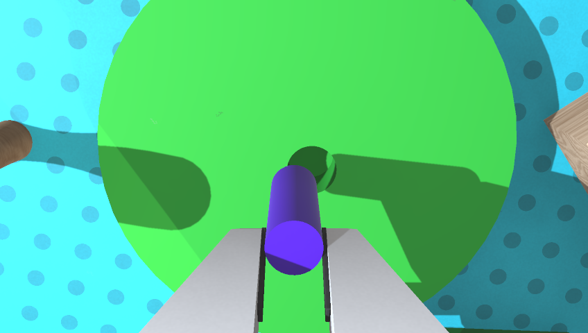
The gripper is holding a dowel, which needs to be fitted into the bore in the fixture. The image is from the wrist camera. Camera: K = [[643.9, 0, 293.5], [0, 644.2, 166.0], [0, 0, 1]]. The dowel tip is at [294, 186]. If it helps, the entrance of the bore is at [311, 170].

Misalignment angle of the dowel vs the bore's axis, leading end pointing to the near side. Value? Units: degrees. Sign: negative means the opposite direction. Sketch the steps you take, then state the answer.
Leading end at [294, 186]
30 mm back along its center line: [294, 225]
If it were straight, that would be at [294, 225]
The difference has a component of 0.0 px to the far side
At about 3.99 px/mm, that's 0.0 / 3.99 = 0.0 mm
Its back end leans asin(0.0 / 30) = 0° that way
So: 0

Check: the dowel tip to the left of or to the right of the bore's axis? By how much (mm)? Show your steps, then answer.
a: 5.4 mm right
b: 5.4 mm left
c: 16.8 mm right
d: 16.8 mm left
Leading end at [294, 186], bore at [311, 170]
Gap along the axis ≈ 18.0 mm
Pushed straight in, it lands at [294, 168]
Its miss has a component of 17.7 px left
Scale that way ≈ 3.26 px/mm
Offset = 17.7 / 3.26 = 5.4 mm
So: b

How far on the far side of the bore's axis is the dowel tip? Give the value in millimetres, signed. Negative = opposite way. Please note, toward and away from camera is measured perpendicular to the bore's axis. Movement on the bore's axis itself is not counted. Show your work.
Leading end at [294, 186], bore at [311, 170]
Gap along the axis ≈ 18.0 mm
Pushed straight in, it lands at [294, 168]
Its miss has a component of 2.1 px to the near side
Scale that way ≈ 3.13 px/mm
Offset = 2.1 / 3.13 = 0.7 mm
So: -0.7
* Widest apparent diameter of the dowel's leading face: 45 px
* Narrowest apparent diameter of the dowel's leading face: 43 px
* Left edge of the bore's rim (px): [286, 171]
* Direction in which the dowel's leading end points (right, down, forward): [0.00, -0.28, 0.96]
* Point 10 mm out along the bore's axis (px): [312, 179]
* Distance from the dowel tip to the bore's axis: 5.5 mm
